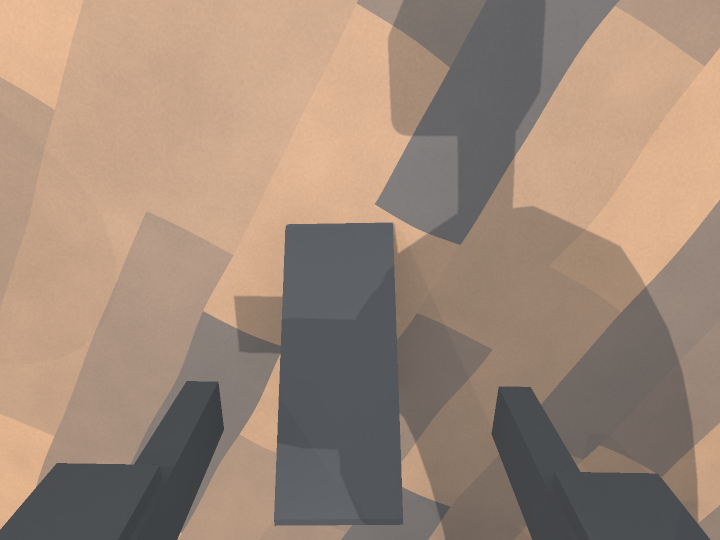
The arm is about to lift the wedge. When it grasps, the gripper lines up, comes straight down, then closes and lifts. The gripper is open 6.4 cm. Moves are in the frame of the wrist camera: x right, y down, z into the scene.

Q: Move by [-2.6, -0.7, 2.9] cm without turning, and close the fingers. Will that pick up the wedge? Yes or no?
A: No

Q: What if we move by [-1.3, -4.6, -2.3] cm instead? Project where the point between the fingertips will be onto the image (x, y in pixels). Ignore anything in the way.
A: [287, 193]

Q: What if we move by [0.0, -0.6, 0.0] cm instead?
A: [358, 381]

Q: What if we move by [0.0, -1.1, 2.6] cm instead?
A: [359, 342]

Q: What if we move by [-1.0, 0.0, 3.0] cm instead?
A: [327, 375]

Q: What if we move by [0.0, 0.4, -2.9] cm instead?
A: [357, 483]

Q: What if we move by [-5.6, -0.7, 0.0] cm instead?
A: [120, 376]
